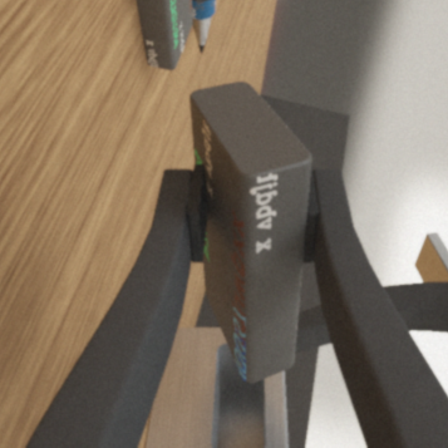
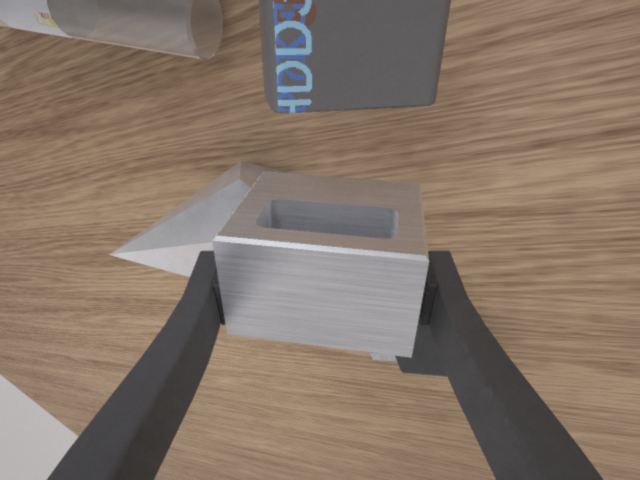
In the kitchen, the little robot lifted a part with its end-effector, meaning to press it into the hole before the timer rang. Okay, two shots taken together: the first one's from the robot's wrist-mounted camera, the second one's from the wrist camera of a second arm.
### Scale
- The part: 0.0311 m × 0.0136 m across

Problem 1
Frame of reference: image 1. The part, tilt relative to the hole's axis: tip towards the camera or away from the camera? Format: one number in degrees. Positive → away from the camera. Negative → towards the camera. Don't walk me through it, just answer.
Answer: 0
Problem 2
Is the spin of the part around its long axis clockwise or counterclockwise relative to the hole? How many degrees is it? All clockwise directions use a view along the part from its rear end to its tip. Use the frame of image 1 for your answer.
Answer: Counterclockwise, 23 degrees
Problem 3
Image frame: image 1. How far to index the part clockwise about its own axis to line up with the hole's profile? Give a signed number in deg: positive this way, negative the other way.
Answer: 23
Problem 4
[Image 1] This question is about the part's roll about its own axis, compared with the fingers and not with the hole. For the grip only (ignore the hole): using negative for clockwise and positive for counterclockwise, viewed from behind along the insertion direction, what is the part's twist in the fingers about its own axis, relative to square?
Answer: 23°
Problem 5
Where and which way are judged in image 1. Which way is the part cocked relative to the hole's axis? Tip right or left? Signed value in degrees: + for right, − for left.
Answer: 0
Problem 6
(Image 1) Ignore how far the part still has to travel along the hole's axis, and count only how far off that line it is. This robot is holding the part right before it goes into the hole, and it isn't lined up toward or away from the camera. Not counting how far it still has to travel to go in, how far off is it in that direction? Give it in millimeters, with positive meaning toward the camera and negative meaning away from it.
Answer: -4 mm
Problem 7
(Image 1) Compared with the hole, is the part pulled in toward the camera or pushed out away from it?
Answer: Pushed out
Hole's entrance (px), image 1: [239, 393]
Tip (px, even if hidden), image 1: [247, 324]
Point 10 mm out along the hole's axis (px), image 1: [239, 373]
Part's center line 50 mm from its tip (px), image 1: [245, 172]
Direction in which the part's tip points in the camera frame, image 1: [-0.01, 0.81, 0.59]
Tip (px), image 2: [349, 101]
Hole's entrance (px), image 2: [328, 217]
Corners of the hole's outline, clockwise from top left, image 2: [269, 198], [398, 208], [398, 239], [252, 226]
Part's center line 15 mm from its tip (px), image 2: [353, 10]
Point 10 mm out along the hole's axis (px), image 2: [329, 177]
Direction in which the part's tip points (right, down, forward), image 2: [-0.01, 0.85, 0.53]
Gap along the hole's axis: 27 mm
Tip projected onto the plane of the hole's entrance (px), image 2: [343, 223]
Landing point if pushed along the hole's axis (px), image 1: [247, 380]
